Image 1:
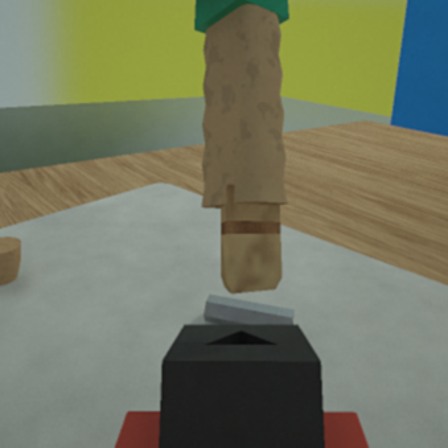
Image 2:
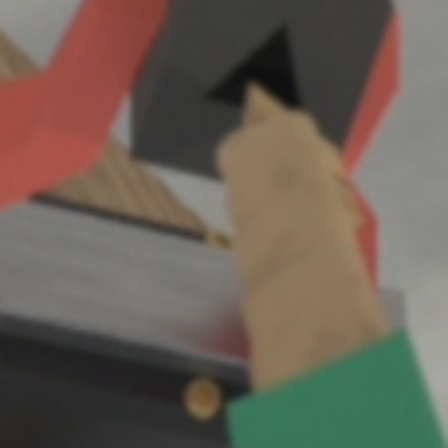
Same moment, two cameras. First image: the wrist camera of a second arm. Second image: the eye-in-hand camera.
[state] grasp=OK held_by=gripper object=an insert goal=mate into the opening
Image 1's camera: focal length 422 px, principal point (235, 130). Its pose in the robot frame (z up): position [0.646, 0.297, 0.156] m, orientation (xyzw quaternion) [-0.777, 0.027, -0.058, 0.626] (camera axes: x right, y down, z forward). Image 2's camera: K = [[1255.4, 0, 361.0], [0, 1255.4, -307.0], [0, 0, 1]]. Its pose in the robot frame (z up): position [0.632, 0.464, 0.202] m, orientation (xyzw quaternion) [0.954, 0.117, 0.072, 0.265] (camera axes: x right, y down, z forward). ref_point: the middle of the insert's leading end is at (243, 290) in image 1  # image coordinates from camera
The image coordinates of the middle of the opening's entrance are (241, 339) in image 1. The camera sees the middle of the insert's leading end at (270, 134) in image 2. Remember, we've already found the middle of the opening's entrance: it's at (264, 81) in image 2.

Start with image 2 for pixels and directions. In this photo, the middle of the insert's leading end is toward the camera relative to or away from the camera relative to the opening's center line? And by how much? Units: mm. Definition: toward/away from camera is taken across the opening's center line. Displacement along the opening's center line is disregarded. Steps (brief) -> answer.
Image 2: tip at (270, 134), opening at (264, 81)
Image 1: tip at (243, 290), opening at (241, 339)
Let g be the gap along the axis, d the offset away from image 2's camera, and s the offset to the right in image 2
s ≈ -0.7 mm
In image 2 it looks 5.2 mm out along the axis: 0.41 g + 0.91 d + 0.01 s = 5.2
In image 1 it looks 7.4 mm out along the axis: 0.98 g - 0.18 d + 0.12 s = 7.4
Solving: g = 8.0 mm, d = 2.1 mm
So: away, 2.1 mm
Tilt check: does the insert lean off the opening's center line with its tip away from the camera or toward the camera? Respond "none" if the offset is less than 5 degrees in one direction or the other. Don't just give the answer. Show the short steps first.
If it were straight, the insert would be seen about 26° from end-on
It's seen about 25° from end-on
Its back end leans 26 - 25 = 1° toward the camera, so its tip points away from the camera
So: none
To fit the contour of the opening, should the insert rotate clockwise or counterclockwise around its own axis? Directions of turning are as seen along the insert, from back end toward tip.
clockwise
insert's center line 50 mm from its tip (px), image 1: (240, 22)
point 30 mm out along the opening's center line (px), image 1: (240, 163)
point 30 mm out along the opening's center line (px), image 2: (301, 224)
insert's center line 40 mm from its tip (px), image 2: (331, 373)
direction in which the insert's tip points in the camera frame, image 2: [-0.18, -0.09, 0.98]
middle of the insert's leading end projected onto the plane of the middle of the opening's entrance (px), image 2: (262, 100)
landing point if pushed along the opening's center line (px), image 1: (244, 342)
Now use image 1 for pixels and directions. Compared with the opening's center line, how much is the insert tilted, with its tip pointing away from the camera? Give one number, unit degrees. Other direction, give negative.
-1
